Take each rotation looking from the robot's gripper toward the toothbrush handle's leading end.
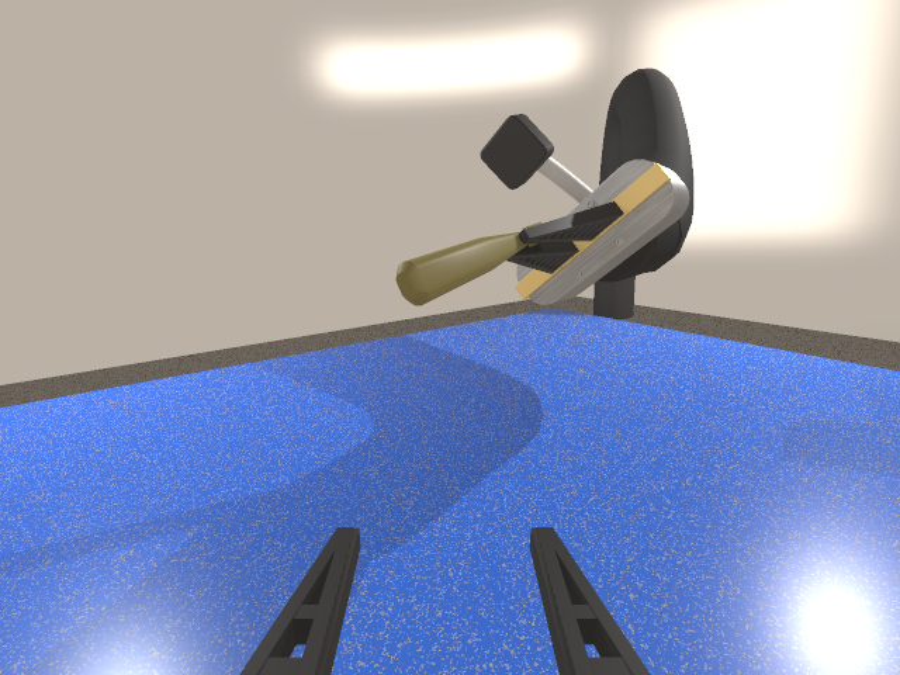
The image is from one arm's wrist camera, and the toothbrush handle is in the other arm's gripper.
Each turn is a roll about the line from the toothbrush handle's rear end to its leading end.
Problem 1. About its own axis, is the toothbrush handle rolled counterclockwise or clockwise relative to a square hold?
counterclockwise
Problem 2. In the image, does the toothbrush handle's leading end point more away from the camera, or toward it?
toward
